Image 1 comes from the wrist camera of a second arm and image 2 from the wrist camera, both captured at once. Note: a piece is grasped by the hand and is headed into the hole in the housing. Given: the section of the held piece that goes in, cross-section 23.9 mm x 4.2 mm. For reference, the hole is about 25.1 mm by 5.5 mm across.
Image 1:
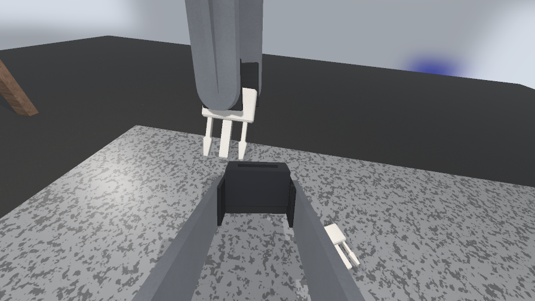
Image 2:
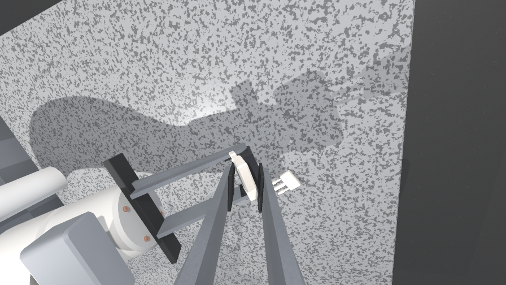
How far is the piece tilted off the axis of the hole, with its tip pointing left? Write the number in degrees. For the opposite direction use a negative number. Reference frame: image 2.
+11

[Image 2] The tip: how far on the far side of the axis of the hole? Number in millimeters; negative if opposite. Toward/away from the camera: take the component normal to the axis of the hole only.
-17

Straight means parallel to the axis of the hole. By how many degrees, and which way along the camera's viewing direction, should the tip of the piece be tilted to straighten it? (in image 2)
3° away from the camera

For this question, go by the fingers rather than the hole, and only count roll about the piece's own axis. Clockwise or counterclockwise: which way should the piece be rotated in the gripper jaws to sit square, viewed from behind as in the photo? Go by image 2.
Clockwise

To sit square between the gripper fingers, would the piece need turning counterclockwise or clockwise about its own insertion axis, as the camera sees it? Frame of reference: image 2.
Clockwise
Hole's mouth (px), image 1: (258, 165)
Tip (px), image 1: (223, 157)
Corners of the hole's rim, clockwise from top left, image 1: (237, 163), (277, 165), (279, 167), (236, 166)
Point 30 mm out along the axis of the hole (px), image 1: (260, 116)
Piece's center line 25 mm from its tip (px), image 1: (229, 112)
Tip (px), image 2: (235, 162)
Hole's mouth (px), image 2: (251, 174)
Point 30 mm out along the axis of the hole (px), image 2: (256, 191)
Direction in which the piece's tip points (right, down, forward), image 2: [-0.32, -0.24, 0.92]
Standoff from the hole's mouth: 7 mm
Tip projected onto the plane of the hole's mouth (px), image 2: (235, 159)
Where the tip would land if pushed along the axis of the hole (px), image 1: (223, 168)

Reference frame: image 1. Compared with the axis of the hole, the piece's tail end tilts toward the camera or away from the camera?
Away

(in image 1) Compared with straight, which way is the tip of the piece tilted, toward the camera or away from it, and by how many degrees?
Toward the camera, 10°

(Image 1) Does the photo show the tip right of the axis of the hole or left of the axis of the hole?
Left
